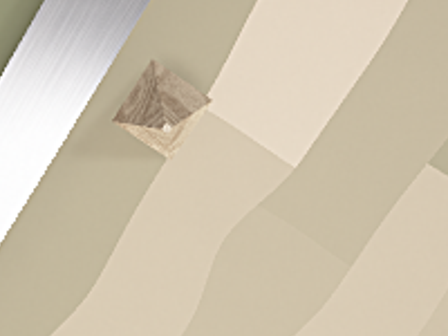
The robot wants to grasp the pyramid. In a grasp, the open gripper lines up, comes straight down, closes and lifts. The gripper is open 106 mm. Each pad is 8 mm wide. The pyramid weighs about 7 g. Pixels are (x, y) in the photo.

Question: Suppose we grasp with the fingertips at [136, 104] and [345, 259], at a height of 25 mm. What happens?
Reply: It's held firmly, and lifts cleanly.
